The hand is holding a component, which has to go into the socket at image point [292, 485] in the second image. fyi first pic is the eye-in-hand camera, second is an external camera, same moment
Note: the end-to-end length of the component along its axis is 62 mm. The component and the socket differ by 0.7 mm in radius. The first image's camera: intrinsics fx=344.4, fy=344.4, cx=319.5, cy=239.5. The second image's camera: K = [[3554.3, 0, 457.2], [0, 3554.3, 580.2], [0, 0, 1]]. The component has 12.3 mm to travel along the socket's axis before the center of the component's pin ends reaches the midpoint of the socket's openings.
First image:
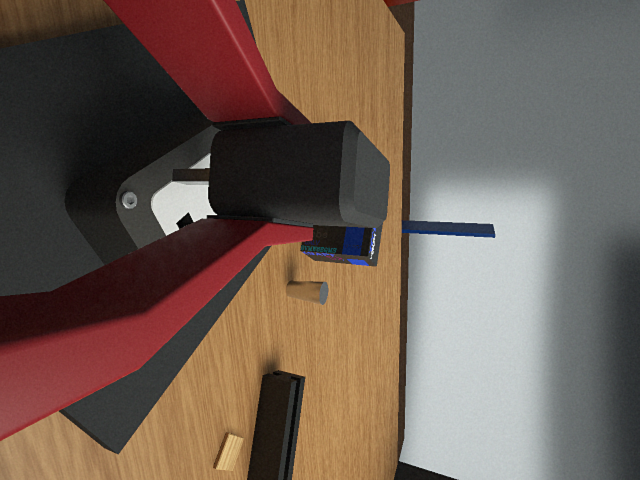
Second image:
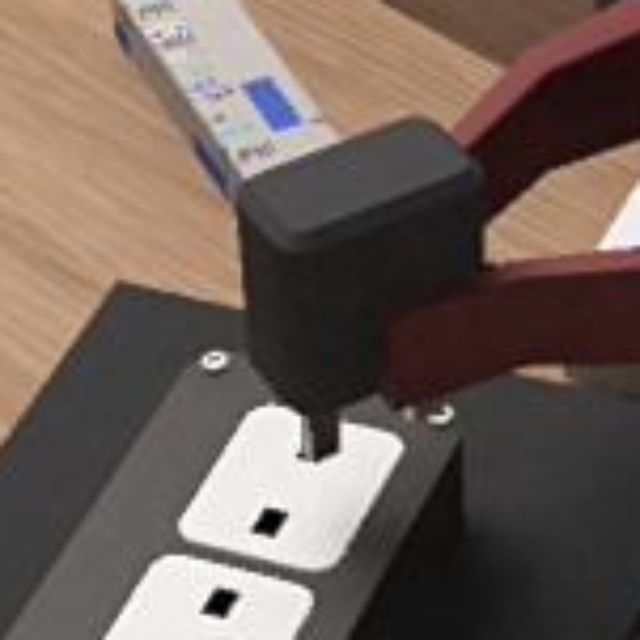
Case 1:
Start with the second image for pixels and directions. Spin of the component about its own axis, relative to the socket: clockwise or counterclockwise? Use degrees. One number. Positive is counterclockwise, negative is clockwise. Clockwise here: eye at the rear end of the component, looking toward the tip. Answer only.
-38
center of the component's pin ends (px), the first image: (202, 182)
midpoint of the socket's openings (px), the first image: (202, 207)
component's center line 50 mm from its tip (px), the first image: (334, 182)
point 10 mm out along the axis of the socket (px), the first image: (222, 208)
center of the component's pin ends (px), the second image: (373, 434)
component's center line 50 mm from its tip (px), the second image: (361, 227)
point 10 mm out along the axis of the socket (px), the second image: (289, 446)
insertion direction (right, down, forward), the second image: [0.02, 0.72, 0.70]
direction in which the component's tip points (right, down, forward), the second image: [0.02, 0.72, 0.70]
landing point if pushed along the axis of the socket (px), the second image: (375, 481)
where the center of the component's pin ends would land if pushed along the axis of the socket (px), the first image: (176, 183)
